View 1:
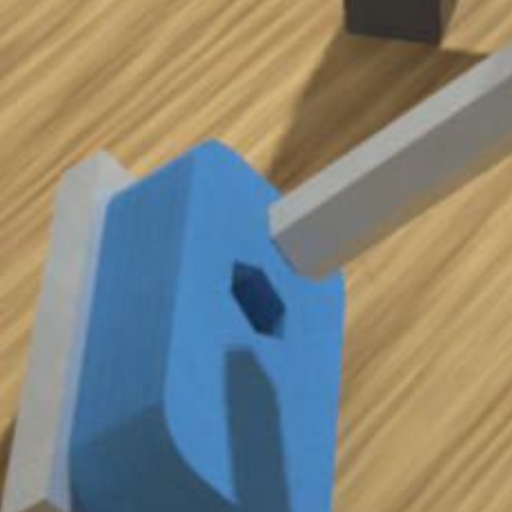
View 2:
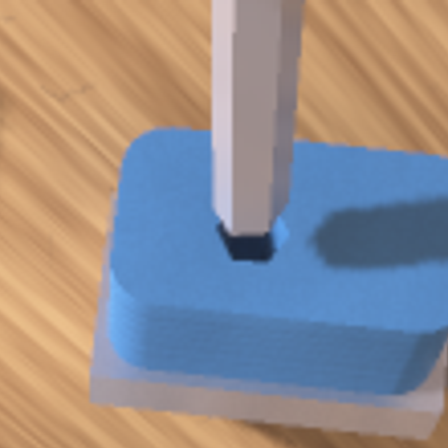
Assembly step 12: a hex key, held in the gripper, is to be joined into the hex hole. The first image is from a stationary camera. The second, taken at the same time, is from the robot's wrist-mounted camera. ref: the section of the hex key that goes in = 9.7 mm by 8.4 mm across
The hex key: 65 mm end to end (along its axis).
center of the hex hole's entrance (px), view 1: (258, 300)
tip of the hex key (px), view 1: (290, 247)
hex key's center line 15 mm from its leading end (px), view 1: (400, 173)
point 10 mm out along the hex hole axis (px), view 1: (330, 260)
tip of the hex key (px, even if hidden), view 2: (250, 208)
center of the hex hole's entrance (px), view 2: (252, 231)
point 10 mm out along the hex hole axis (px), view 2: (266, 165)
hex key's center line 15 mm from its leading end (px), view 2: (254, 94)
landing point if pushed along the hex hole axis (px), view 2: (242, 252)
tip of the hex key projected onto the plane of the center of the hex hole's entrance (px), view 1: (240, 275)

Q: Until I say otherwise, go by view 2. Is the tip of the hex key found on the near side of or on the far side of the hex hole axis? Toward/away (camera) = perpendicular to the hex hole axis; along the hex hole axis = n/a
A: near side

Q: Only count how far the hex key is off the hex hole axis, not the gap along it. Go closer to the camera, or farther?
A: Farther.

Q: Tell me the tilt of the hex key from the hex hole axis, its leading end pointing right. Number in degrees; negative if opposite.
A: +8

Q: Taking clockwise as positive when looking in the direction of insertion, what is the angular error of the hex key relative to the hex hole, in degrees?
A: -4°

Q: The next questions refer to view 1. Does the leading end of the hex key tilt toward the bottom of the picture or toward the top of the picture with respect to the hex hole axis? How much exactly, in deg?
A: 4 degrees down
